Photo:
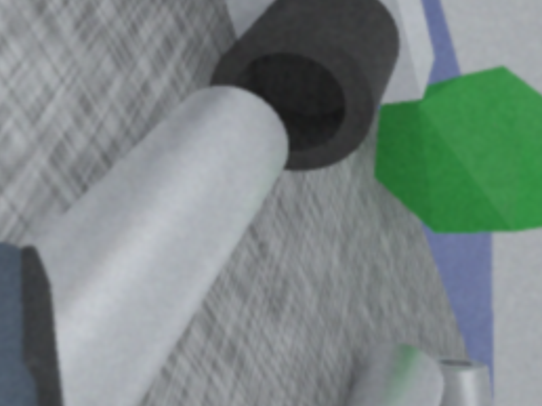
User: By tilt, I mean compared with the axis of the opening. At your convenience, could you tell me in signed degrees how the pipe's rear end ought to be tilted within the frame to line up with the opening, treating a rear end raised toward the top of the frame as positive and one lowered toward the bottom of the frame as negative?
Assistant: -4°
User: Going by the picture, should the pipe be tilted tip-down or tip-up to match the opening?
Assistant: tip-up
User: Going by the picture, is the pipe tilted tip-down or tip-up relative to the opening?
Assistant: tip-down
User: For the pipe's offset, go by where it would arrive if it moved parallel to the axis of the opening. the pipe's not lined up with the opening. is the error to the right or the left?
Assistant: to the left
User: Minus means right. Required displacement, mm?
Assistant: -6.8 mm
